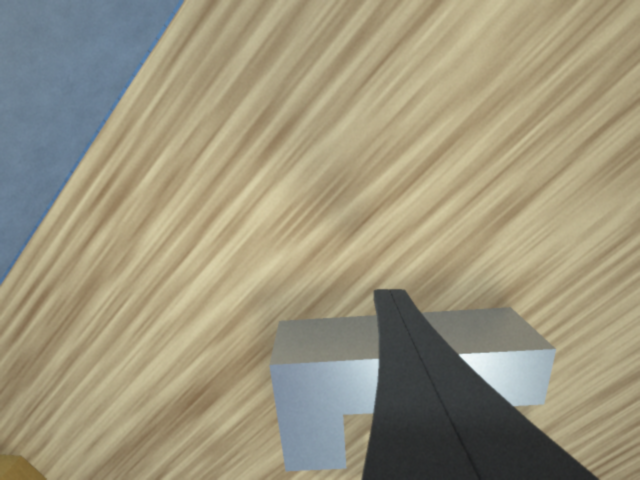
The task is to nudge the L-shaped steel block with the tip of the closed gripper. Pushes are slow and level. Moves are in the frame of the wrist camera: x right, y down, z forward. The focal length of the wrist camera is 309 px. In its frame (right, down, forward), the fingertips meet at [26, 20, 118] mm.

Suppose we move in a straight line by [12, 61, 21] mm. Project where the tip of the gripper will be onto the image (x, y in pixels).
[405, 420]

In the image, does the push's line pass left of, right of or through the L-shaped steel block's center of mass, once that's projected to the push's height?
Right of it

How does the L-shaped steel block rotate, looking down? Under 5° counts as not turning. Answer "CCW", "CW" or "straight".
CW
